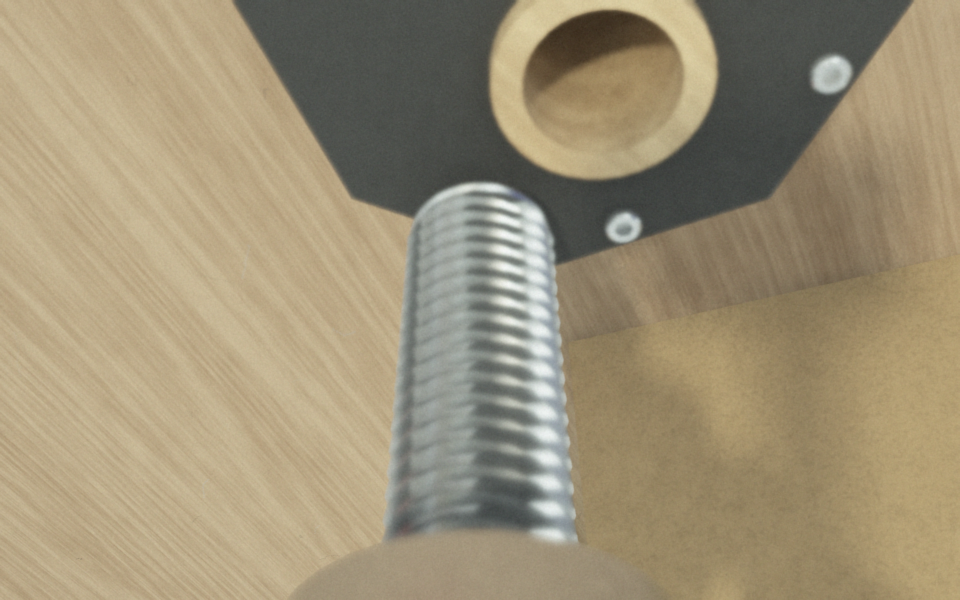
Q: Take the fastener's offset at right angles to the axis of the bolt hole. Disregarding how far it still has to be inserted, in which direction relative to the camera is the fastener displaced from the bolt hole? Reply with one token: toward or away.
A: away
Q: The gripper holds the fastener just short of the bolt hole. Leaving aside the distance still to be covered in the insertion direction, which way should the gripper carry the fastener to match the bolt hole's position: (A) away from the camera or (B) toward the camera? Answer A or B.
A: B
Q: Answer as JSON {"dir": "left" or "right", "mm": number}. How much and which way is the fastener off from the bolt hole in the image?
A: {"dir": "left", "mm": 17.5}
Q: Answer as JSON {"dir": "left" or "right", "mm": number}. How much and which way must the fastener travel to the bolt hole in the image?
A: {"dir": "right", "mm": 17.5}
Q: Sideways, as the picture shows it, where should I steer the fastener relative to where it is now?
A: Further right
